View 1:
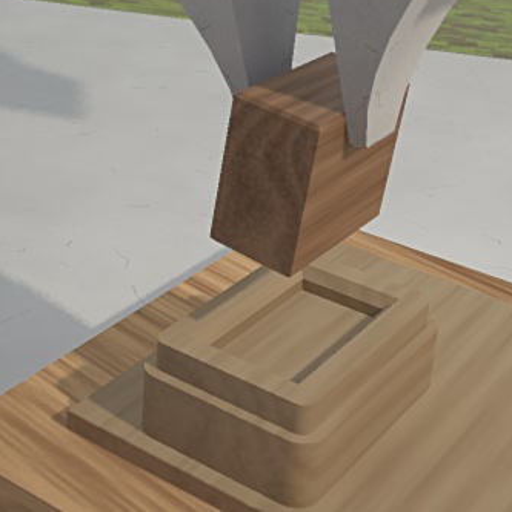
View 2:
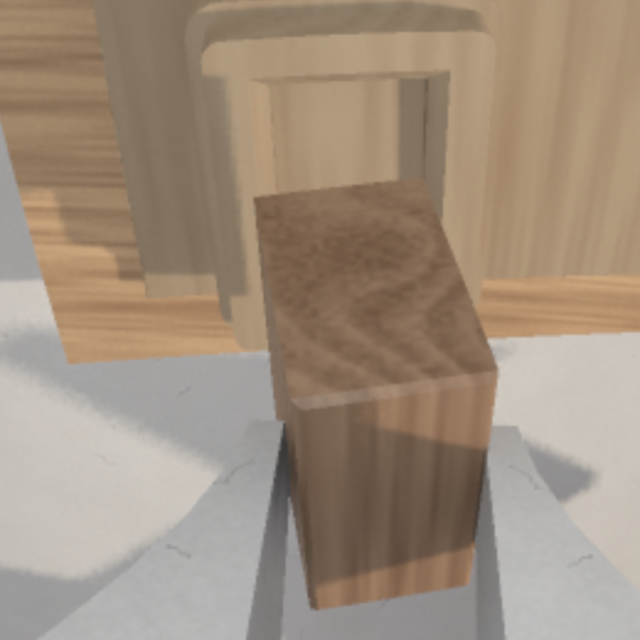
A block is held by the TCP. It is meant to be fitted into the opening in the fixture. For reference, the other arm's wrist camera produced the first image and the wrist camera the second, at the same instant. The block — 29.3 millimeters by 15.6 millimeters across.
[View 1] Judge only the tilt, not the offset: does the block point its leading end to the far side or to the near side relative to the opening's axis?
Far side

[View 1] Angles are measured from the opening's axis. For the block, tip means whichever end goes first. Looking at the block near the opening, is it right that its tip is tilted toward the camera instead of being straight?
No

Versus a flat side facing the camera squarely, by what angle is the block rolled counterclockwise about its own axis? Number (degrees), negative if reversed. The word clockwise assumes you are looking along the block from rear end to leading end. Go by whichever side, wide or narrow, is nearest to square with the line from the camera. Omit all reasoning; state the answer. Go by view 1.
-26.3

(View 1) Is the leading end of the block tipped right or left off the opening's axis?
Left

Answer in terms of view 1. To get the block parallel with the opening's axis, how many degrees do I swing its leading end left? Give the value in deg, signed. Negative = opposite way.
-5.6

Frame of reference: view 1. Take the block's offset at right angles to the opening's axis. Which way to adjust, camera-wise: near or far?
Near.

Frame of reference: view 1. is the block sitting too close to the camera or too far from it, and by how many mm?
too far from the camera, 1.1 mm

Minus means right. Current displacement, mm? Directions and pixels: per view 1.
1.8 mm

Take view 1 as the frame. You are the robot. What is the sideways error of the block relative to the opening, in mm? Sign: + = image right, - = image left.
-1.8 mm
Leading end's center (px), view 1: [296, 229]
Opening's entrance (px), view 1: [299, 317]
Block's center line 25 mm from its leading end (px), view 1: [324, 94]
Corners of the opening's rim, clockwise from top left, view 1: [207, 336], [303, 269], [384, 299], [294, 374]
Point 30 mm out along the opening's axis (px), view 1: [314, 157]
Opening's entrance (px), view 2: [351, 206]
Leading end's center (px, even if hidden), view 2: [341, 301]
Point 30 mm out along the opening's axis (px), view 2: [372, 401]
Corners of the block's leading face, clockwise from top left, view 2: [260, 197], [413, 180], [406, 386], [280, 404]
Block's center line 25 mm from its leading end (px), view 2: [391, 495]
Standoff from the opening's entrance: 16.2 mm
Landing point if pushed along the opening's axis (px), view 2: [332, 206]
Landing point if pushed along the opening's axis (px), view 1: [289, 312]
